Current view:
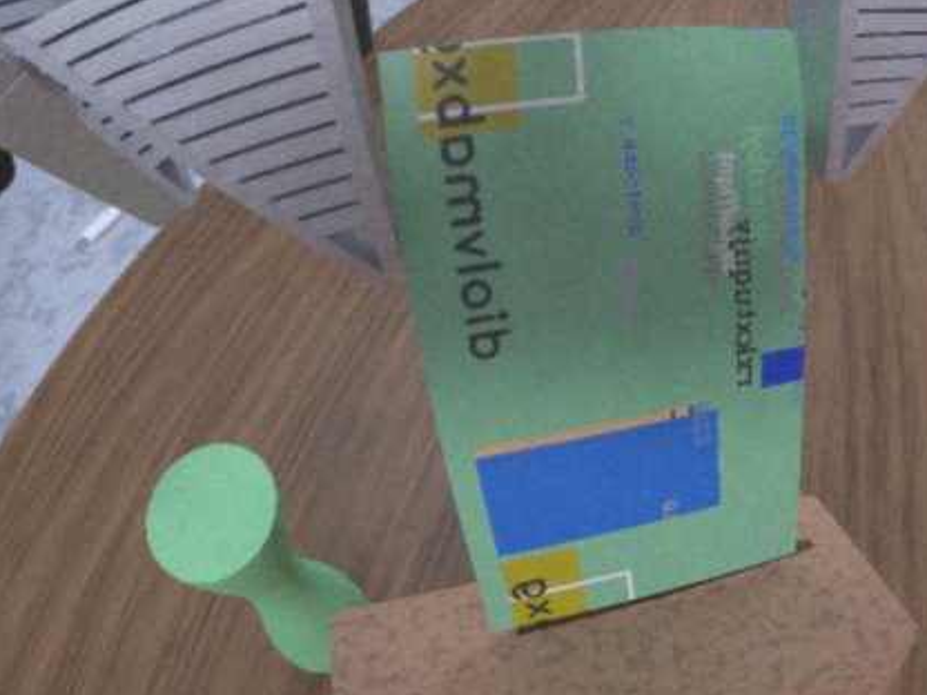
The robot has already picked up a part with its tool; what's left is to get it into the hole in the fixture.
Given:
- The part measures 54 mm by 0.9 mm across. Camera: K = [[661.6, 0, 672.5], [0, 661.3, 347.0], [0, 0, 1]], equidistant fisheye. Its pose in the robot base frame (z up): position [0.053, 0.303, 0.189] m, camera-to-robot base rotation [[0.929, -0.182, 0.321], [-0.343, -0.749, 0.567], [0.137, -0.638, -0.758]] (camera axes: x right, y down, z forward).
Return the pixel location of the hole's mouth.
(673, 586)

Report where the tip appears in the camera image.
(650, 593)

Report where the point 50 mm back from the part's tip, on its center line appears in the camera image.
(624, 309)

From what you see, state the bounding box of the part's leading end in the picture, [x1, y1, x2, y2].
[500, 552, 788, 630]

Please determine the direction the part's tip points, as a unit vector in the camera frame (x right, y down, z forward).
[0.05, 0.93, 0.38]

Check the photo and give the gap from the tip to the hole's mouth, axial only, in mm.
2 mm

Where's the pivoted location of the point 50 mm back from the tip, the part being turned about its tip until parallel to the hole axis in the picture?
(649, 338)

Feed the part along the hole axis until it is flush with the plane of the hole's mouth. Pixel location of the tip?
(650, 601)

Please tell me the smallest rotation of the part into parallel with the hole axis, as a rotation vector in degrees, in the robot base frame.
[11, 0, 0]

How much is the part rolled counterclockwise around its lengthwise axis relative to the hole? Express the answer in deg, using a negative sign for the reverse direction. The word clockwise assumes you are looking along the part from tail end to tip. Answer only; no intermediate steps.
-2.0

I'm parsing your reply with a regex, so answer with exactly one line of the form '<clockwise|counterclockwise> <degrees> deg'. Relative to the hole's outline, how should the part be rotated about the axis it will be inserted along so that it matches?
counterclockwise 2.0 deg

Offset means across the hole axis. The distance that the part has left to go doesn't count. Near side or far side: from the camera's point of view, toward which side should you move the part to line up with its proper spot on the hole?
Far side

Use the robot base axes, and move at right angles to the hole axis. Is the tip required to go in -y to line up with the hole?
no

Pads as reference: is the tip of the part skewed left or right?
left

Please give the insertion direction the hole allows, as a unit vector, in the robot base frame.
[0.00, -0.32, -0.95]

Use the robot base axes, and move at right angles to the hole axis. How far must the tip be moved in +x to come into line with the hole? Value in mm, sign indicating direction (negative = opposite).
5

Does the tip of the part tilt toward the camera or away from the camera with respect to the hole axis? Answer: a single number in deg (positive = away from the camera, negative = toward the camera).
-10.2

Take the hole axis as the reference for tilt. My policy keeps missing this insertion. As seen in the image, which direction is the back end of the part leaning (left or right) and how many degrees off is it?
Left, 4.2 degrees

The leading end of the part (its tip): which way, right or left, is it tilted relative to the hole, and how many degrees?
Right, 4.2°
